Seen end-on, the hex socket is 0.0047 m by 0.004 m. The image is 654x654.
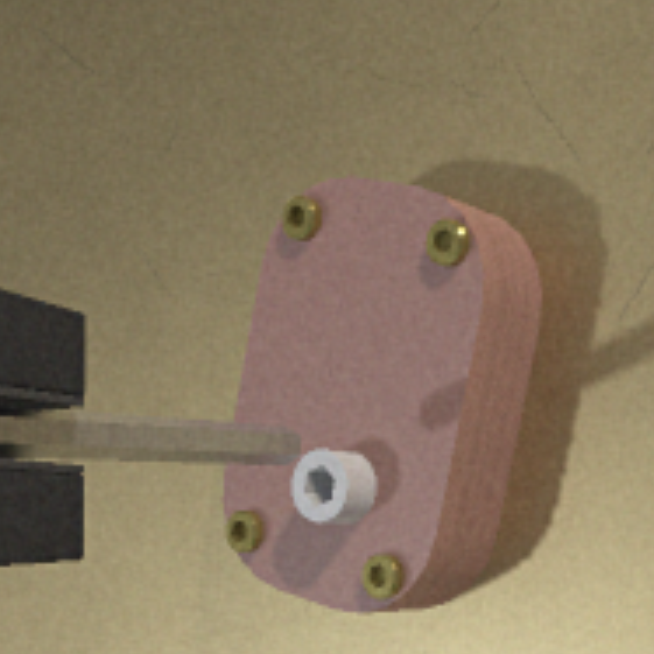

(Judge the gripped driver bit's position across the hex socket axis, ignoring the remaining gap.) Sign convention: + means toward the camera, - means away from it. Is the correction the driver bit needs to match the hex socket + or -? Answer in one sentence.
The correction is -.
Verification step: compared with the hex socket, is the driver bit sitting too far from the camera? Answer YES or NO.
NO
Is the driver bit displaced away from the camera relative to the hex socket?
No
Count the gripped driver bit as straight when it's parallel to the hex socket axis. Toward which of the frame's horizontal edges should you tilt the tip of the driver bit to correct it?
Toward the bottom edge
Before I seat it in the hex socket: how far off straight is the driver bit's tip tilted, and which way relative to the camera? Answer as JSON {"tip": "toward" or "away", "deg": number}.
{"tip": "away", "deg": 5}
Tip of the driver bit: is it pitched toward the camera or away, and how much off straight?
Away, 5°
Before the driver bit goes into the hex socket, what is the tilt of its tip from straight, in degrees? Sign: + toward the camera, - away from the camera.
-5°
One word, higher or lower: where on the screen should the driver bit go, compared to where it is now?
lower
